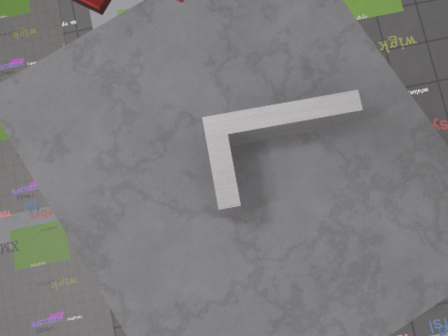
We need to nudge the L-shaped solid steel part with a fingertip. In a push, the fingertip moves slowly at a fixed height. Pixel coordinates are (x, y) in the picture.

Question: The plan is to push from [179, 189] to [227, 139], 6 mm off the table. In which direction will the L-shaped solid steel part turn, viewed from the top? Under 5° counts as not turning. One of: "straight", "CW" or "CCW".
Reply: CW
